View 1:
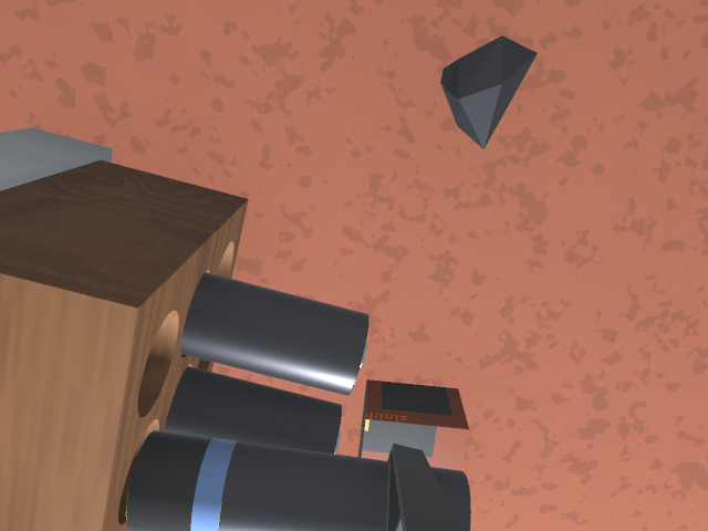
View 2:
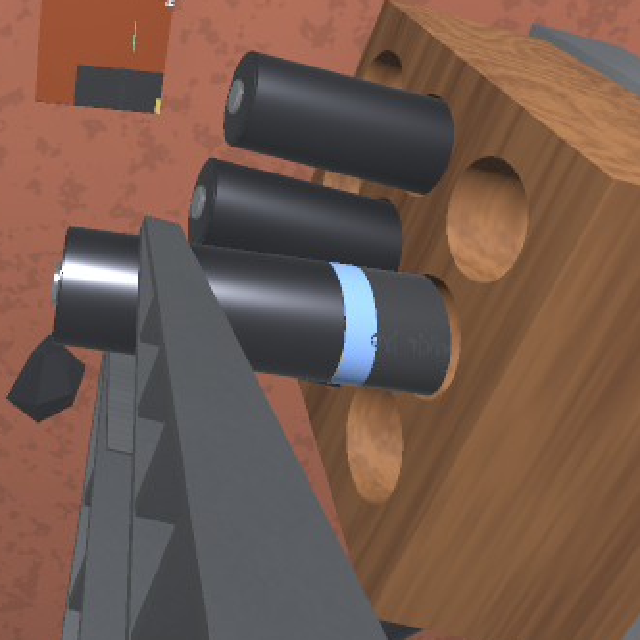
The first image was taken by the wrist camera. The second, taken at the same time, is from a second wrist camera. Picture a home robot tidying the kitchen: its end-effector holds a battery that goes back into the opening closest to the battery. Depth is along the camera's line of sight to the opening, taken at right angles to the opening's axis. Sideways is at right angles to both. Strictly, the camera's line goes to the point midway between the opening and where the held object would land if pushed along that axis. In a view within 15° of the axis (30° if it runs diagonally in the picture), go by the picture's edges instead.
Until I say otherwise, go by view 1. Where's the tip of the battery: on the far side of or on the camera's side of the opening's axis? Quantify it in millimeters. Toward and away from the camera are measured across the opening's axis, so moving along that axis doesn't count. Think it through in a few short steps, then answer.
View 1: tip at (143, 479), opening at (140, 470)
View 2: tip at (423, 333), opening at (424, 334)
Let g be the gap along the axis, d the offset away from view 1's camera, and s the offset downward in view 1
s ≈ 1.6 mm
In view 1 it looks 1.2 mm out along the axis: 0.98 g + 0.19 d = 1.2
In view 2 it looks -0.1 mm across the axis (down is positive): -0.97 d - 0.23 s = -0.1
Solving: g = 1.3 mm, d = -0.3 mm
Answer: 0.3 mm to the camera's side

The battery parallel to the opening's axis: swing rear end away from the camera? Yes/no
yes

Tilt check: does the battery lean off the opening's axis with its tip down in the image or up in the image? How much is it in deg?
6° down
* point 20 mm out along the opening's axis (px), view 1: (229, 492)
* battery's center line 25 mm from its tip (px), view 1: (257, 494)
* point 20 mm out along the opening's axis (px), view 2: (326, 310)
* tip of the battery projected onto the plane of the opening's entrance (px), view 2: (429, 335)
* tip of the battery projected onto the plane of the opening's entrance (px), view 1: (137, 478)
